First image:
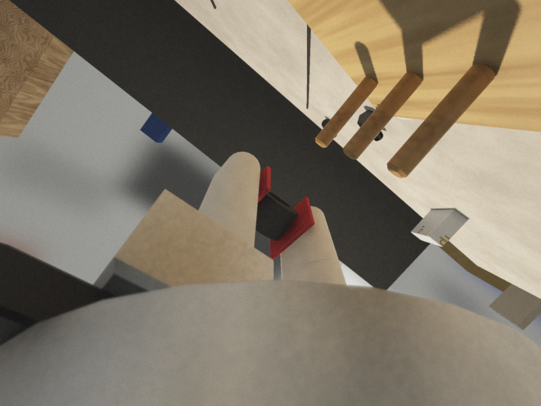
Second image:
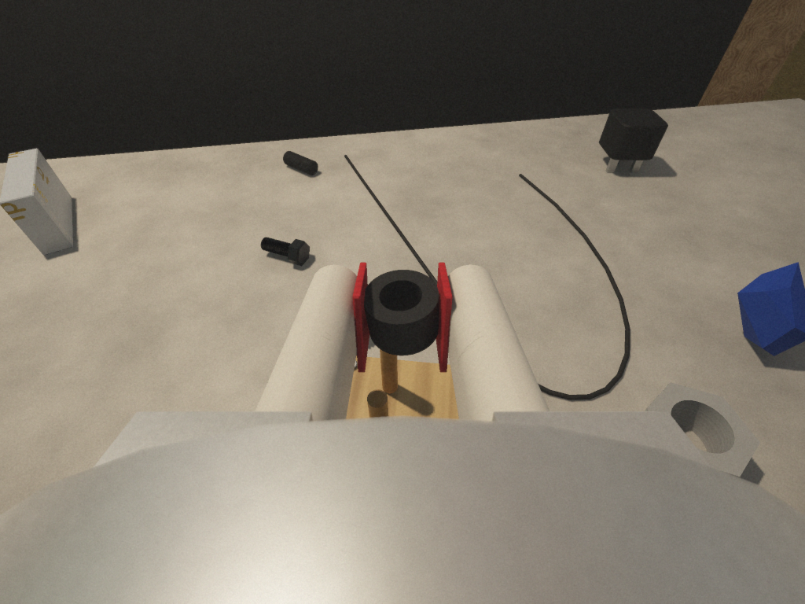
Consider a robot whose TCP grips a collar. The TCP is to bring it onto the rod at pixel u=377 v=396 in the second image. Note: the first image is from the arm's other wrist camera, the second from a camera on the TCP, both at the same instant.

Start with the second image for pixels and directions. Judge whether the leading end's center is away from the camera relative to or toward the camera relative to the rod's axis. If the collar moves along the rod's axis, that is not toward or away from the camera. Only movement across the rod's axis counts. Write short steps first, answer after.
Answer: The second image: leading end at x=404, y=327, rod at x=377, y=396
The first image: leading end at x=278, y=199, rod at x=348, y=155
Let g be the gap along the axis, d the offset away from the second image's camera, and s the offset to the right in the second image
s ≈ 8.4 mm
In the second image it looks 16.7 mm out along the axis: 0.5 g + 0.86 d - 0.06 s = 16.7
In the first image it looks 27.4 mm out along the axis: 0.98 g + 0.18 d - 0.07 s = 27.4
Solving: g = 27.9 mm, d = 3.8 mm
Final answer: Away
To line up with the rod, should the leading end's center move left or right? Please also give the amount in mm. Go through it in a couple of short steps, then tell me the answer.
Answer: Leading end at x=404, y=327, rod at x=377, y=396
Gap along the axis ≈ 27.8 mm
Pushed straight on, it lands at x=403, y=384
Its miss has a component of 27.2 px right
Scale that way ≈ 3.23 px/mm
Offset = 27.2 / 3.23 = 8.4 mm
Final answer: 8.4 mm left
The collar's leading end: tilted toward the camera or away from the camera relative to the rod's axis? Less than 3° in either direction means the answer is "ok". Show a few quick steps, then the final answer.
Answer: If it were straight, the collar would be seen about 40° from end-on
It's seen about 40° from end-on
Its back end leans 40 - 40 = 0°
Final answer: ok
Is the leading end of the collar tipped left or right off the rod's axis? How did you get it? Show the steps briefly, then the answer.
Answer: Leading end at x=404, y=327
10 mm back along its center line: x=401, y=301
If it were straight, that would be at x=404, y=301
The difference has a component of 3.0 px left
At about 4.1 px/mm, that's 3.0 / 4.1 = 0.7 mm
Its back end leans asin(0.7 / 10) = 4° that way, so its leading end points right
Final answer: Right
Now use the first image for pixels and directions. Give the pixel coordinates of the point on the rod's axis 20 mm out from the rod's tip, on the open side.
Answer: x=311, y=198
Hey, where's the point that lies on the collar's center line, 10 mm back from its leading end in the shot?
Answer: x=263, y=220
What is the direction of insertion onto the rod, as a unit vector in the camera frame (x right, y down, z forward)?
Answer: [0.63, -0.77, -0.12]
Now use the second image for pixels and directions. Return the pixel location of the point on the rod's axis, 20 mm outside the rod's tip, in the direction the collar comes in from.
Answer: x=373, y=358
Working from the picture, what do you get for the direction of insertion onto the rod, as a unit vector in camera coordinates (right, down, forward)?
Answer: [0.00, 0.69, 0.73]
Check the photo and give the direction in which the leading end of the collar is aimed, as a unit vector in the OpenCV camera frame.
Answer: [0.07, 0.69, 0.72]
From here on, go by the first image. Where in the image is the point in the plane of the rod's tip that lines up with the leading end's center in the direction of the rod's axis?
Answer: x=327, y=139
